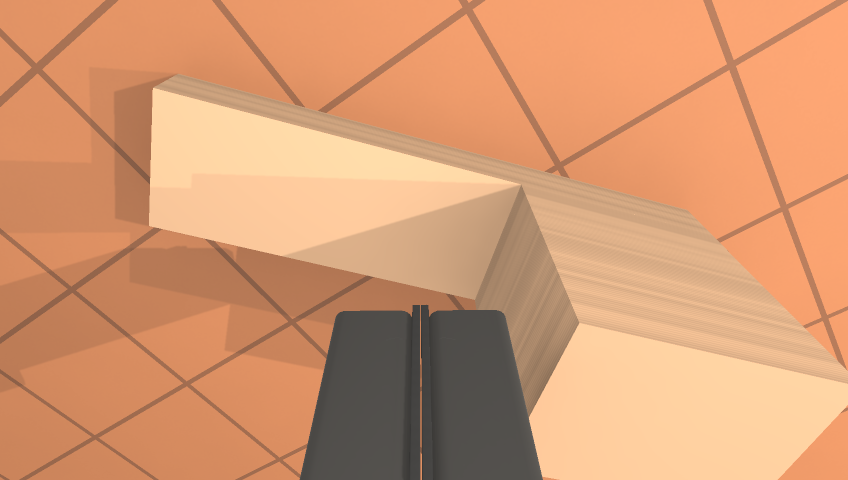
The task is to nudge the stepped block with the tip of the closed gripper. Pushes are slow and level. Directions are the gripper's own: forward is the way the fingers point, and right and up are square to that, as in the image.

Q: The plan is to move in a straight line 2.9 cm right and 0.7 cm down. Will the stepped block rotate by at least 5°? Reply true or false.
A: false
